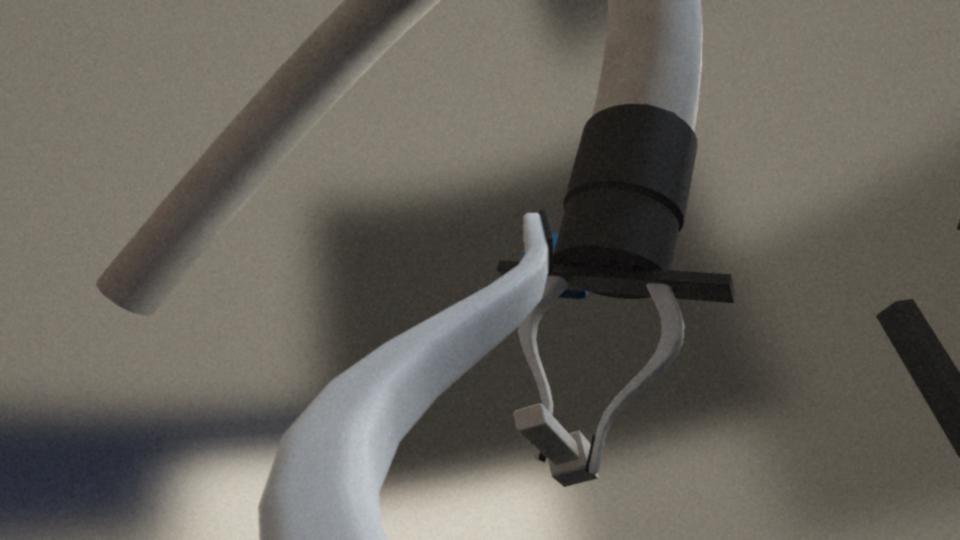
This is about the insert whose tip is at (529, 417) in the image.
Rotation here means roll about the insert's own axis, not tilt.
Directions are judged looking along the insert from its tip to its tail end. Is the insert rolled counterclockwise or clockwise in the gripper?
Counterclockwise
